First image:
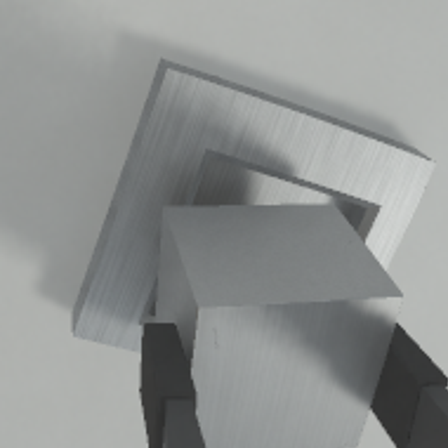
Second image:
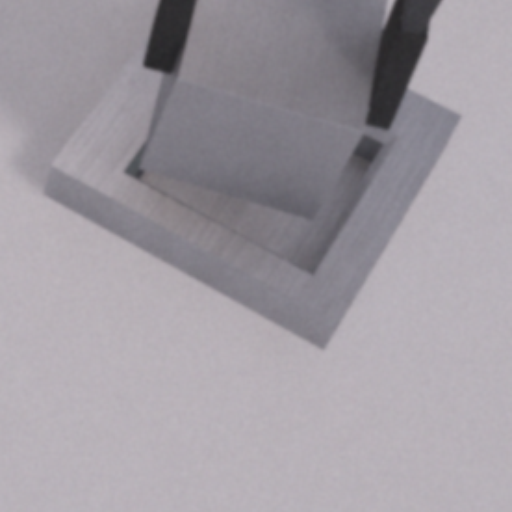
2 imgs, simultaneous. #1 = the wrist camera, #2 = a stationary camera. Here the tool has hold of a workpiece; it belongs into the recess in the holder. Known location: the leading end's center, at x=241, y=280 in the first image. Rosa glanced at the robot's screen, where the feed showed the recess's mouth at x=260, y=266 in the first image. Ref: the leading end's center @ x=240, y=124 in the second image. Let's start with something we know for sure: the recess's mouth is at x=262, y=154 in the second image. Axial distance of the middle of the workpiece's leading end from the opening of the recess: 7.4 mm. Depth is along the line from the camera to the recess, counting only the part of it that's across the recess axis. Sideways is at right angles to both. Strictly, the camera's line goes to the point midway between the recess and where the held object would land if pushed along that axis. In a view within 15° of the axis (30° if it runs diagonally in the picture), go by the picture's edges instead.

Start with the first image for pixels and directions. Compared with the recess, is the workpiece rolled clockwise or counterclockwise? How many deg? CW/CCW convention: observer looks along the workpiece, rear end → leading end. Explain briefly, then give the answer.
Across its leading end, its midline runs from x=157, y=284 to x=319, y=277
Matched to the recess, that would run from x=162, y=262 to x=312, y=297
So it's rolled about 17° counterclockwise
=> counterclockwise, 17 degrees
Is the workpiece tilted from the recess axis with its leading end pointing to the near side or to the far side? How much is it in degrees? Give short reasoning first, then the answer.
Leading end at x=241, y=280
30 mm back along its center line: x=281, y=372
If it were straight, that would be at x=276, y=360
The difference has a component of 12.6 px to the far side
At about 4.42 px/mm, that's 12.6 / 4.42 = 2.9 mm
Its rear end leans asin(2.9 / 30) = 6° that way, so its leading end points to the near side
=> near side, 6 degrees
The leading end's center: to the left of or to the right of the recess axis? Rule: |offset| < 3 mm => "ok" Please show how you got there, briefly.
Leading end at x=241, y=280, recess at x=260, y=266
Gap along the axis ≈ 7.4 mm
Pushed straight in, it lands at x=233, y=265
Its miss has a component of 23.9 px left
Scale that way ≈ 4.54 px/mm
Offset = 23.9 / 4.54 = 5.3 mm
=> left
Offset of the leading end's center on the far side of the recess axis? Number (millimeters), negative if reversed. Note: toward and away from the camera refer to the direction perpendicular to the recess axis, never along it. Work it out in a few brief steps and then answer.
The first image: leading end at x=241, y=280, recess at x=260, y=266
The second image: leading end at x=240, y=124, recess at x=262, y=154
Let g be the gap along the axis, d the offset away from the first image's camera, and s the offset to the right in the first image
s ≈ -5.3 mm
In the first image it looks 0.8 mm out along the axis: 0.51 g + 0.86 d + 0.03 s = 0.8
In the second image it looks 4.3 mm out along the axis: 0.63 g - 0.62 d + 0.47 s = 4.3
Solving: g = 7.5 mm, d = -3.3 mm
=> -3.3
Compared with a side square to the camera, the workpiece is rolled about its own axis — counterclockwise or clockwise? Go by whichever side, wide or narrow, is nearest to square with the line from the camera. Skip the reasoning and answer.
clockwise
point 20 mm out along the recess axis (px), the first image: x=284, y=311
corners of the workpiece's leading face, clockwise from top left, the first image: x=162, y=206, x=333, y=203, x=305, y=343, x=151, y=352
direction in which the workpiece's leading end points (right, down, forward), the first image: [-0.05, -0.46, 0.89]
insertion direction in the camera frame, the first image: [-0.01, -0.38, 0.92]
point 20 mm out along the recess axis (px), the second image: x=285, y=96
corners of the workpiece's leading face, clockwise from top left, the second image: x=172, y=32, x=339, y=80, x=312, y=220, x=138, y=169
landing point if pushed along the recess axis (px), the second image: x=232, y=145
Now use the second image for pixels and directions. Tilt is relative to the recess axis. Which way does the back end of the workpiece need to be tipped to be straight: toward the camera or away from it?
The back end needs to be tipped away from the camera.
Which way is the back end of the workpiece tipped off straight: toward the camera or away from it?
The back end is tipped toward the camera.
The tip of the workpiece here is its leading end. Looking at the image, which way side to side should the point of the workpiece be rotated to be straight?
Right
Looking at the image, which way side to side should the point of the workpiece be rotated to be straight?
Right
